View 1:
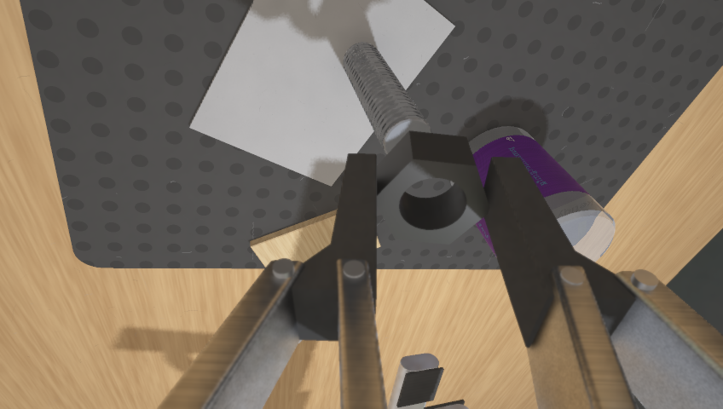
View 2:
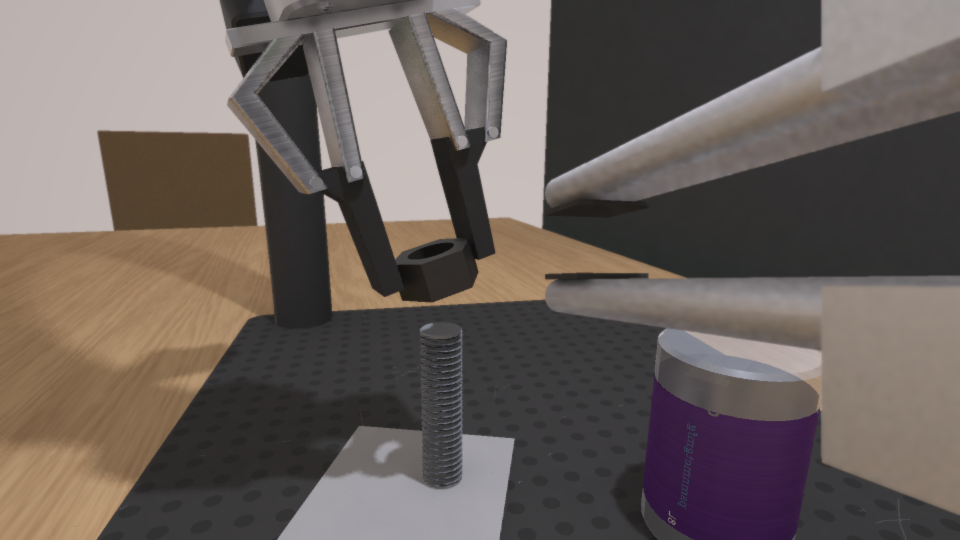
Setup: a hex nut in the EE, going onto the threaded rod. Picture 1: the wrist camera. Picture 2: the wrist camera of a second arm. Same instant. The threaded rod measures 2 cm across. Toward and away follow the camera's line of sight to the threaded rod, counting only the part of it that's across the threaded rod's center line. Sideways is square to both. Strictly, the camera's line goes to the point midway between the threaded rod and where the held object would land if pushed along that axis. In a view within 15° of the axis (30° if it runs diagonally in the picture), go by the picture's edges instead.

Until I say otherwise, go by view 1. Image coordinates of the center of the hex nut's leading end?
[427, 174]
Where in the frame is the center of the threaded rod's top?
[408, 141]
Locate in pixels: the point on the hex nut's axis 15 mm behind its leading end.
[431, 201]
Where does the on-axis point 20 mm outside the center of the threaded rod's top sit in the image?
[427, 173]
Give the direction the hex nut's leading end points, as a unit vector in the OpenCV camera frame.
[0.04, -0.63, 0.78]
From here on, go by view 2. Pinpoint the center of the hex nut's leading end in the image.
[441, 286]
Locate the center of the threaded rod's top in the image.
[441, 328]
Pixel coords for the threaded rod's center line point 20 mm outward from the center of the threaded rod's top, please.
[440, 286]
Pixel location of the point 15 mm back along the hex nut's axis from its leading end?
[432, 255]
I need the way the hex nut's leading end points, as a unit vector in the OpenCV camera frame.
[0.24, 0.92, 0.32]
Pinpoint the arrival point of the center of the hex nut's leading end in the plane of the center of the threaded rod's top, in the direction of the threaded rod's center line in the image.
[441, 328]
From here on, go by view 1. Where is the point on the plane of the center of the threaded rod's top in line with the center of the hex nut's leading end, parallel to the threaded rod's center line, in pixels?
[408, 142]
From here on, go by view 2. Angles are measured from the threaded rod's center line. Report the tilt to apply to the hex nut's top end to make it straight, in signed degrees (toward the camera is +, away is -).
-3°
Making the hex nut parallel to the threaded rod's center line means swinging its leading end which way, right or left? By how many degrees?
Left, 15 degrees
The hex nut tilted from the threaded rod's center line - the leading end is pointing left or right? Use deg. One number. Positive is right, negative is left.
15
